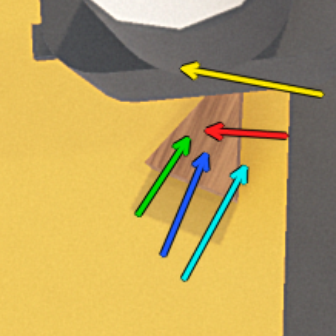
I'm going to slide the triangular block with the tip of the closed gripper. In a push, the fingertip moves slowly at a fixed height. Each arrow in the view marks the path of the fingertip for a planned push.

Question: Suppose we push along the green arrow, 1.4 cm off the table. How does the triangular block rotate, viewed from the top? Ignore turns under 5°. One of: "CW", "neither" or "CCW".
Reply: CW
